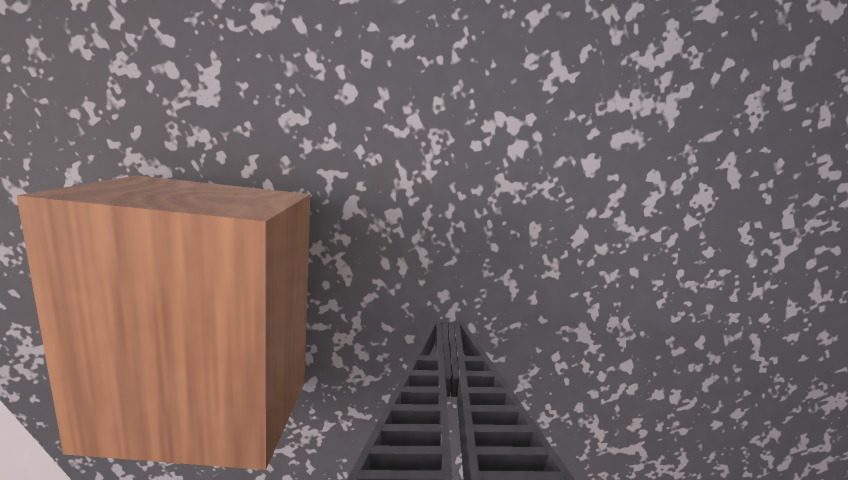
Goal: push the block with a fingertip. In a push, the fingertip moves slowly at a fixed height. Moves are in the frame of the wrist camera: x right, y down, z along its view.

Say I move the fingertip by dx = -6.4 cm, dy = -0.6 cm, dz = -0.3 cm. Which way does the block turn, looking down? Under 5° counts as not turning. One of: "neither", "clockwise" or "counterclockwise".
neither
